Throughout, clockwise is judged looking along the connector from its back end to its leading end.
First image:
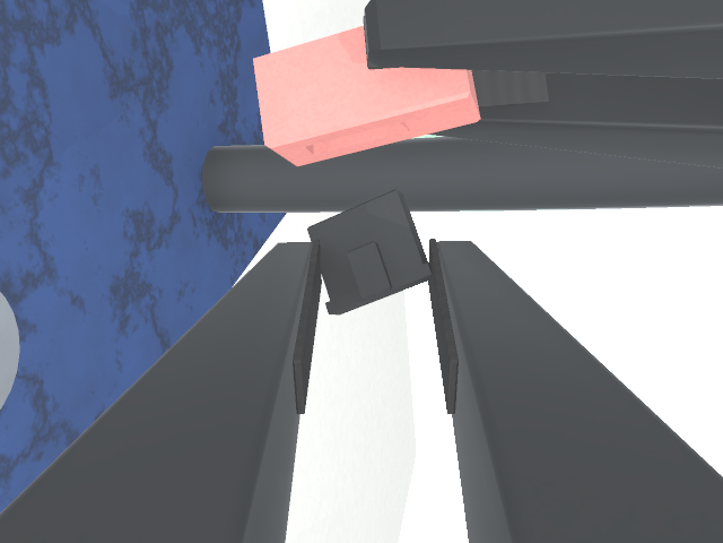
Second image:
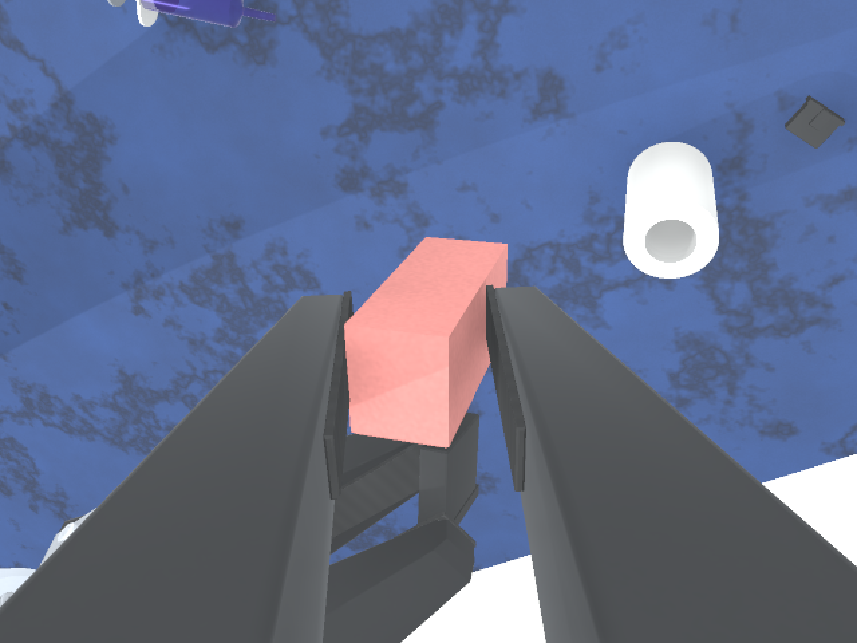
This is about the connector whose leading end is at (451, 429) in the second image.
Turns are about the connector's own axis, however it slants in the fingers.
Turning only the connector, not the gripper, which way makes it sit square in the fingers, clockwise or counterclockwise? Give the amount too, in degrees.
20° clockwise

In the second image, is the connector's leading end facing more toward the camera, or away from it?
Toward
